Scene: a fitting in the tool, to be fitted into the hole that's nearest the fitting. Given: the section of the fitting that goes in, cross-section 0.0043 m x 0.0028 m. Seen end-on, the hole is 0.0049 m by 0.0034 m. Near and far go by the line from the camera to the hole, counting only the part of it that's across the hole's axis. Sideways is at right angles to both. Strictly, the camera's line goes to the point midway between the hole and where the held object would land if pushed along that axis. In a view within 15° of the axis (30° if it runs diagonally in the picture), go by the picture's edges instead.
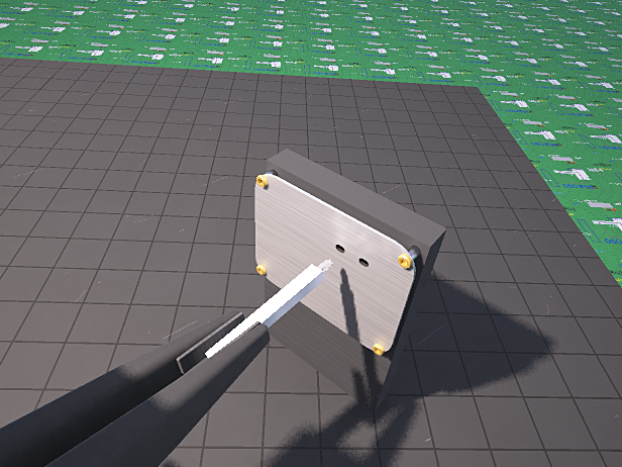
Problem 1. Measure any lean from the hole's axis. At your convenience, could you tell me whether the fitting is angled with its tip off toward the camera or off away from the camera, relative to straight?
Toward

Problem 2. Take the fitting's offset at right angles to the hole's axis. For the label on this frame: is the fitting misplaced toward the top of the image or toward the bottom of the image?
Bottom

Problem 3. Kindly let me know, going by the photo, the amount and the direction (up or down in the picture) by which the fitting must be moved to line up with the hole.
Up, 1 mm

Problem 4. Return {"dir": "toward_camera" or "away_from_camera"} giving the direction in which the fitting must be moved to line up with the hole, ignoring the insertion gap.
{"dir": "toward_camera"}

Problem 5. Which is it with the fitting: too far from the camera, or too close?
Too far from the camera, 3 mm.
